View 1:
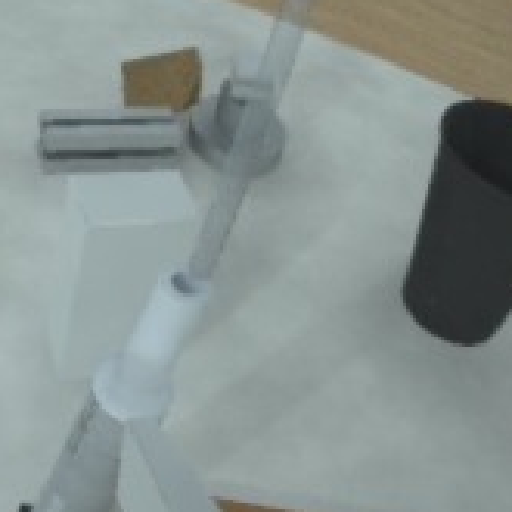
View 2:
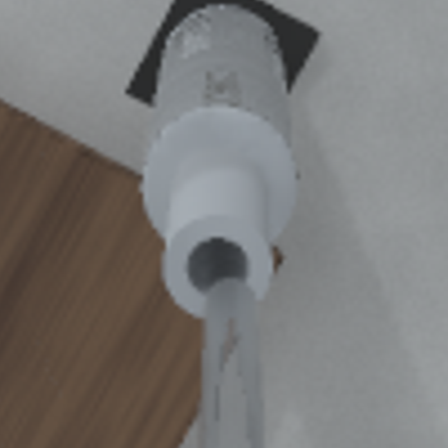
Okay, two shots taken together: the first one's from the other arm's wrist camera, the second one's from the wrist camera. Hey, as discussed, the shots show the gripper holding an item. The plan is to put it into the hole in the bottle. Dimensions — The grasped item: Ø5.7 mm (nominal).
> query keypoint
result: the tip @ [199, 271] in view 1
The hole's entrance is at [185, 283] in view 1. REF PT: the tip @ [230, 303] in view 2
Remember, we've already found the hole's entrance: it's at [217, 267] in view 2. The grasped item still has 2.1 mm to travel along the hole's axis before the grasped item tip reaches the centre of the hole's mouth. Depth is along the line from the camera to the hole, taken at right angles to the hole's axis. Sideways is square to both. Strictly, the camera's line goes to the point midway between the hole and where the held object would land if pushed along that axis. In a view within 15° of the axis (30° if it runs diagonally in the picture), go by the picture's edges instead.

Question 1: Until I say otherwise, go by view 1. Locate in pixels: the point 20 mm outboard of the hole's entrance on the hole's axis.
[218, 214]
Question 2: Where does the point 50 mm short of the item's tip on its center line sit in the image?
[271, 78]
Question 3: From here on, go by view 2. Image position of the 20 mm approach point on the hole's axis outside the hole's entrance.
[216, 326]
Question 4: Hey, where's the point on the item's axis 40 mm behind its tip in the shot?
[231, 413]
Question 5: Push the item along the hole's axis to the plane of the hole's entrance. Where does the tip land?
[230, 297]
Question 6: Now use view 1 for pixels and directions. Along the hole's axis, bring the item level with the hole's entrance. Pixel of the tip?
[196, 277]
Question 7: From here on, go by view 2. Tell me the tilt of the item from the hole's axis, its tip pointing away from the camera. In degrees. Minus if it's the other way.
3.8
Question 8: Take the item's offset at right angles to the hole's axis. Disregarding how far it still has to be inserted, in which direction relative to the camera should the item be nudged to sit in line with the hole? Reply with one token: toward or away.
toward
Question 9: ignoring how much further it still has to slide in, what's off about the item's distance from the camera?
it's too far
